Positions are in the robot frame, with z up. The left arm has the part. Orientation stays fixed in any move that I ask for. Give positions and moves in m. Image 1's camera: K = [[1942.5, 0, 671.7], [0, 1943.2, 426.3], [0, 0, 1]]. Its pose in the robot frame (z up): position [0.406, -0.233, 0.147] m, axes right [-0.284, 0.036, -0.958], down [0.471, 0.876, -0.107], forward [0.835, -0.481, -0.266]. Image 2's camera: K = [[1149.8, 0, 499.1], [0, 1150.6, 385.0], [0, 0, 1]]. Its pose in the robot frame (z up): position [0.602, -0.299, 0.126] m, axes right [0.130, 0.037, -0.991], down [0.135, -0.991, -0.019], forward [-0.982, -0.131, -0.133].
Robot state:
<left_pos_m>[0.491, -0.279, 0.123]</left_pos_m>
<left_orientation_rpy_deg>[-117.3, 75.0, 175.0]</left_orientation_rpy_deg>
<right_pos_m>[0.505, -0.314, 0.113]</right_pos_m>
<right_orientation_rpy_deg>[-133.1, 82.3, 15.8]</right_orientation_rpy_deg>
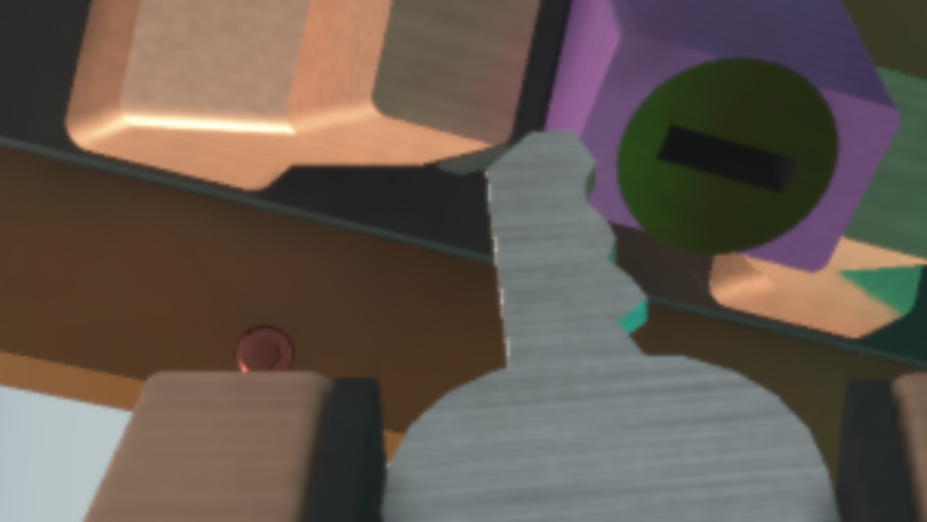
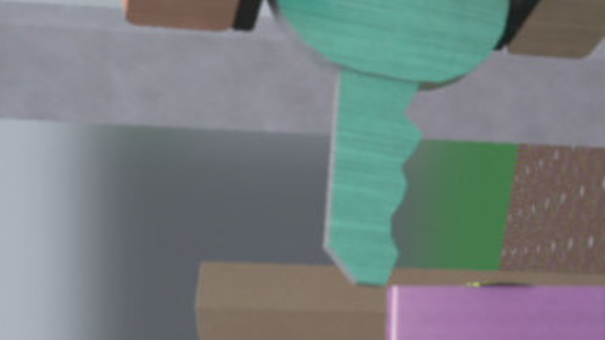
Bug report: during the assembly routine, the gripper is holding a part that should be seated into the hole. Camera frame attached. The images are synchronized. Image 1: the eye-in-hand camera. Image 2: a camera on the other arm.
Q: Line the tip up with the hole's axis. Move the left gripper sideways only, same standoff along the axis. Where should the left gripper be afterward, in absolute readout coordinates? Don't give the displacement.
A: [0.492, -0.279, 0.111]
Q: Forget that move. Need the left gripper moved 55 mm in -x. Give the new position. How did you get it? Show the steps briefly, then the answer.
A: Now at [0.491, -0.279, 0.123]
Move by [-0.055, 0.000, 0.000]
x: 0.491 - 0.055 = 0.436
y: -0.279 + 0.000 = -0.279
z: 0.123 + 0.000 = 0.123
=> [0.436, -0.279, 0.123]
